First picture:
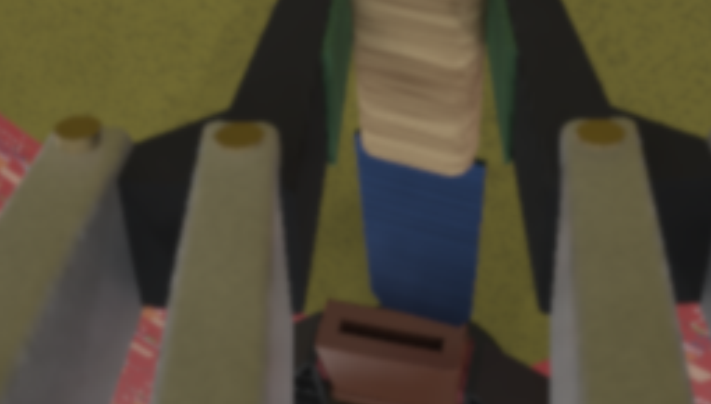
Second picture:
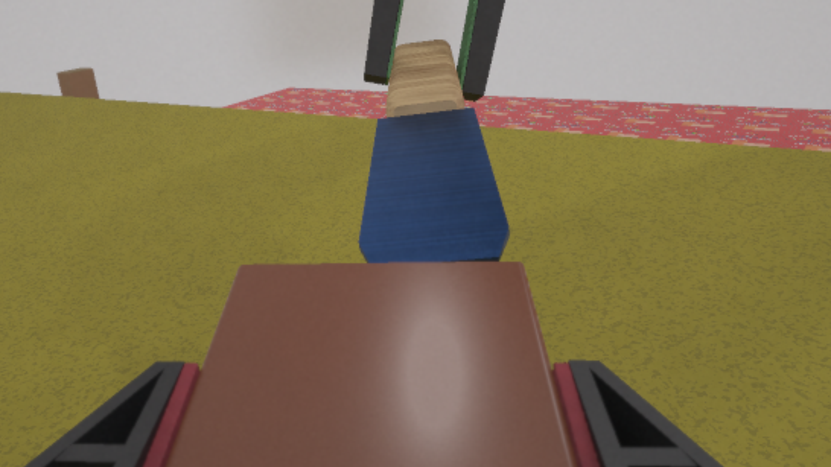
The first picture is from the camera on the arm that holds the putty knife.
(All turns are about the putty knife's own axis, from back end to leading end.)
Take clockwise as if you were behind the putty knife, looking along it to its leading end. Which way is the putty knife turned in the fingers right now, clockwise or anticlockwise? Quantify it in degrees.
Clockwise, 18 degrees

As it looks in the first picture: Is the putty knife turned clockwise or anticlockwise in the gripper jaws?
Clockwise

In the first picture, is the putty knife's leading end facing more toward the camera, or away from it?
Away

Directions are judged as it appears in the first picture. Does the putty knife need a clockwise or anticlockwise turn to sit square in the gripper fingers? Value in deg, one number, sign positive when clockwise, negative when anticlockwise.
-18
